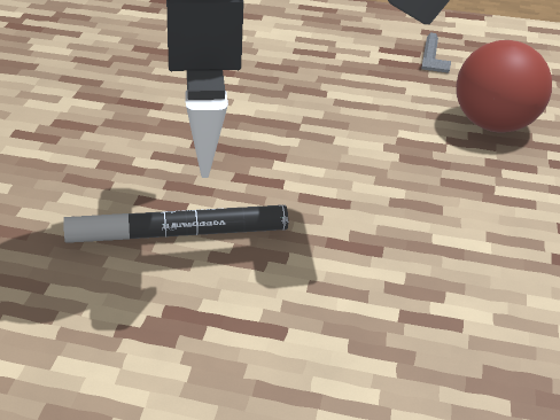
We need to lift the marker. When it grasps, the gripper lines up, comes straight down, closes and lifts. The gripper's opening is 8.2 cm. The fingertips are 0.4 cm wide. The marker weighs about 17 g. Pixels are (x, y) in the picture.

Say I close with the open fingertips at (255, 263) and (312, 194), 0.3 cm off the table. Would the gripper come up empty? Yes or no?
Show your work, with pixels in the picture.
Way in: clear.
The fingers overlap it by 1.3 cm from their tips.
They meet a corner or a slope.
That's too steep for friction to hold.
Answer: Yes
